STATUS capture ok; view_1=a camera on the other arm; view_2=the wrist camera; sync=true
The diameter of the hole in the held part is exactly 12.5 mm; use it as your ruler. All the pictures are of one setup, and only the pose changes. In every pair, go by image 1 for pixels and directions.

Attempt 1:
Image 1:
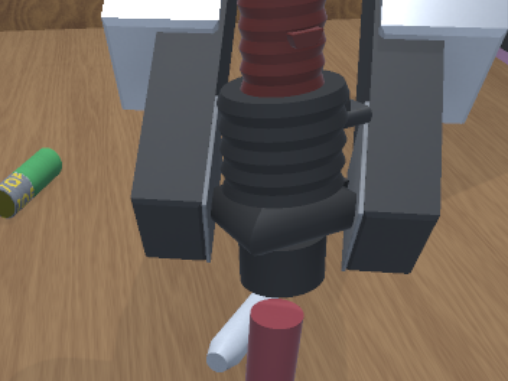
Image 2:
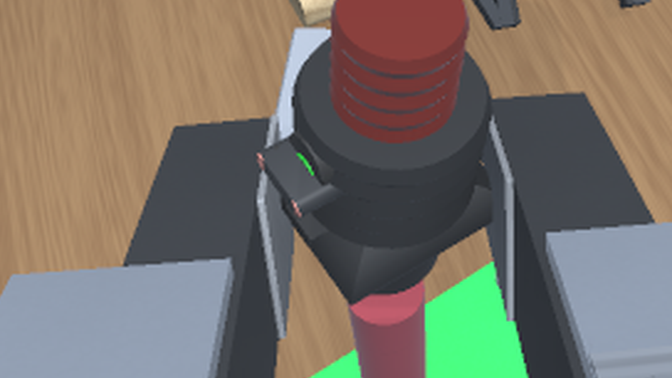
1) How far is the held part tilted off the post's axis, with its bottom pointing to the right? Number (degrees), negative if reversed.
6
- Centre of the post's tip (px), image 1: (276, 313)
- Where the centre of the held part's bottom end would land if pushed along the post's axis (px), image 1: (277, 319)

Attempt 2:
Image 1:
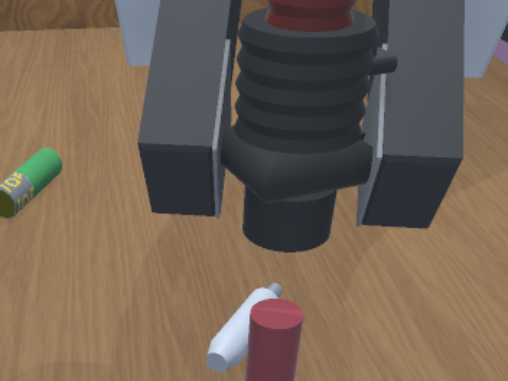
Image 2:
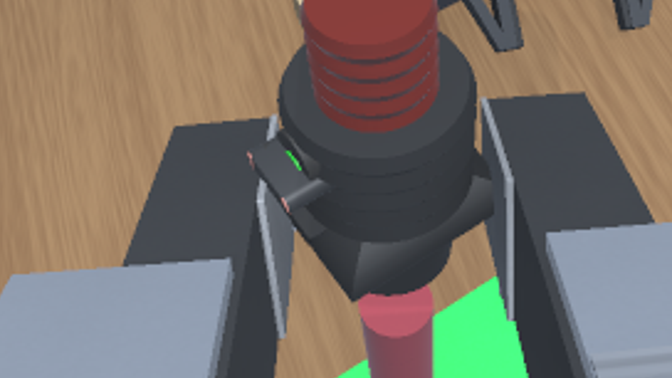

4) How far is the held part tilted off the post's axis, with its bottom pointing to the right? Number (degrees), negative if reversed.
0
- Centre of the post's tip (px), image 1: (276, 313)
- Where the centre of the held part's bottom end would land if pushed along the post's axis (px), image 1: (276, 313)

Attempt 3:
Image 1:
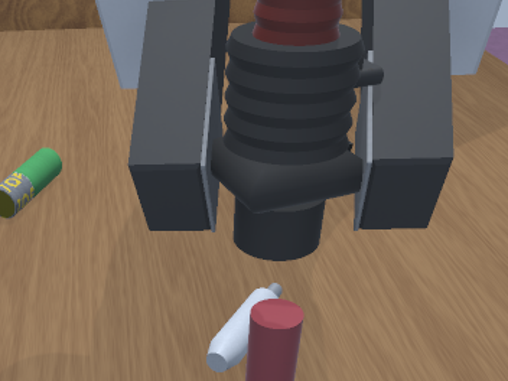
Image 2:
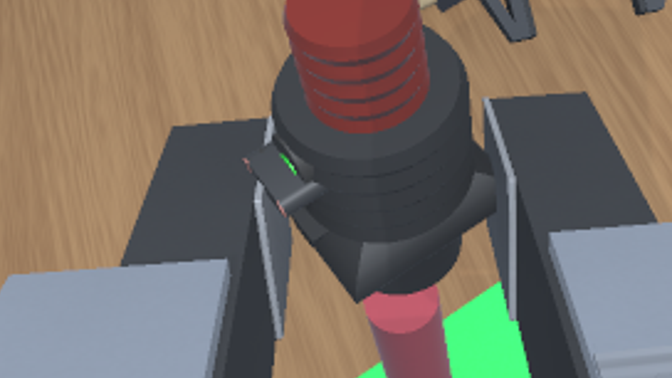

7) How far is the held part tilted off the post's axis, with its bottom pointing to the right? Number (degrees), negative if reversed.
0
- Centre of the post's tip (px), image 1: (276, 313)
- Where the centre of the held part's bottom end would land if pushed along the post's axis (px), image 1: (268, 313)

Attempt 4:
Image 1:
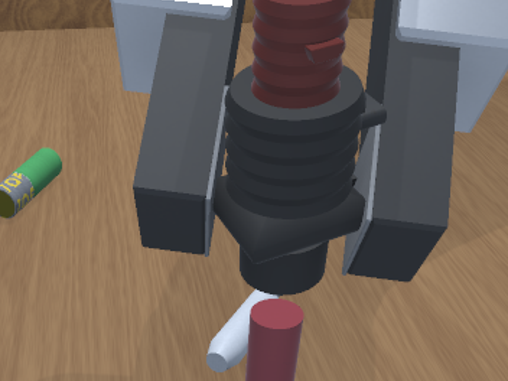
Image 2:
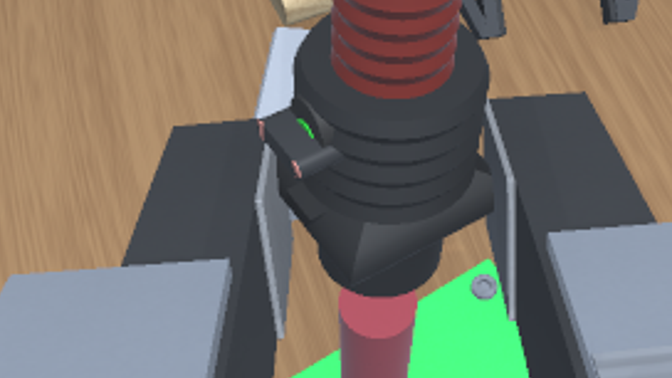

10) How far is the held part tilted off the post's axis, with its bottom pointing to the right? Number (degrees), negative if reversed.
2
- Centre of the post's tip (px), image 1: (276, 313)
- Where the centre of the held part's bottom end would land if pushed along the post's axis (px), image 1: (276, 319)

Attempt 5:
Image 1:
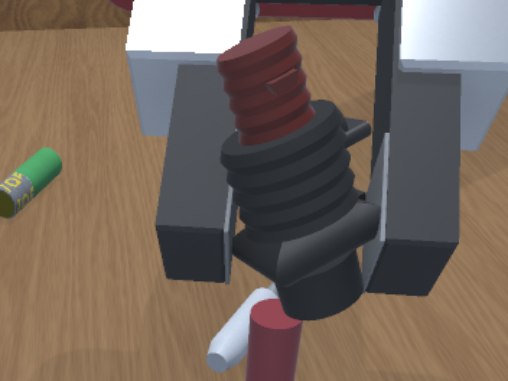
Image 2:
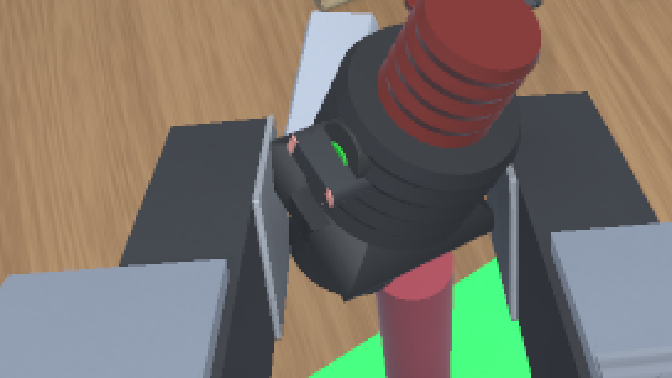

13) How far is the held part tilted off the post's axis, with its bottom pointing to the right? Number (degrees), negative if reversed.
21
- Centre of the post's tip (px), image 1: (276, 313)
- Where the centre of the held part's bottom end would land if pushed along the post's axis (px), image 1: (319, 320)
